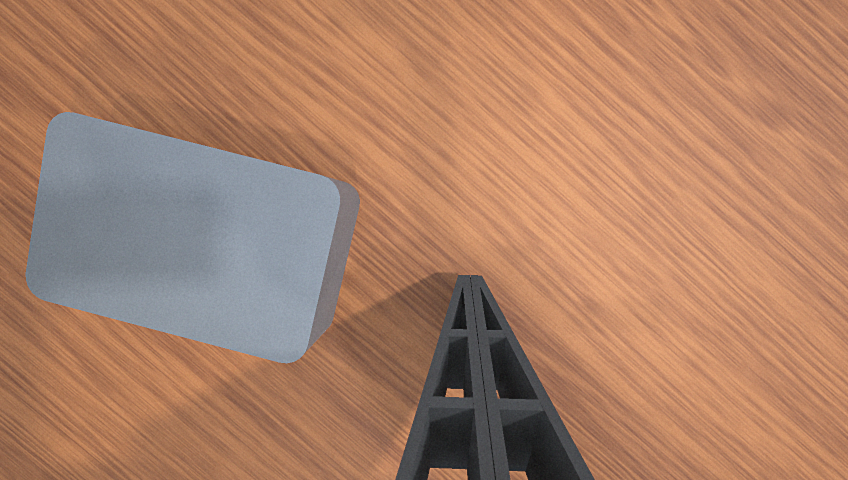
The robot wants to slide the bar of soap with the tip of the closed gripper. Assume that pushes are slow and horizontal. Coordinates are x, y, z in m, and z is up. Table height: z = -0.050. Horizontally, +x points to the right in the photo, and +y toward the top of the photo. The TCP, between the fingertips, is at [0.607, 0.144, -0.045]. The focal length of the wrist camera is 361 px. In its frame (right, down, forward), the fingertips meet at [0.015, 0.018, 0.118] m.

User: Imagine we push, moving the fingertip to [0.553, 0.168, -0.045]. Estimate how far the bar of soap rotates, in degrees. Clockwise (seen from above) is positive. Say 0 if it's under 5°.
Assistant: -8
